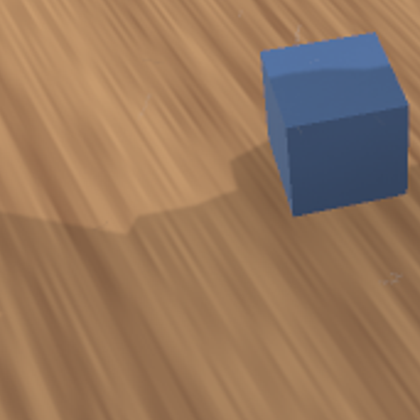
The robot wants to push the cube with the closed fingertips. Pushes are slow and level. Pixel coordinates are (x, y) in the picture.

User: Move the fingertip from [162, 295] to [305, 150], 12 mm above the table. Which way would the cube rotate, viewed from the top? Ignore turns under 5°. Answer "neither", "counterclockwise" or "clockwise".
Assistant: neither
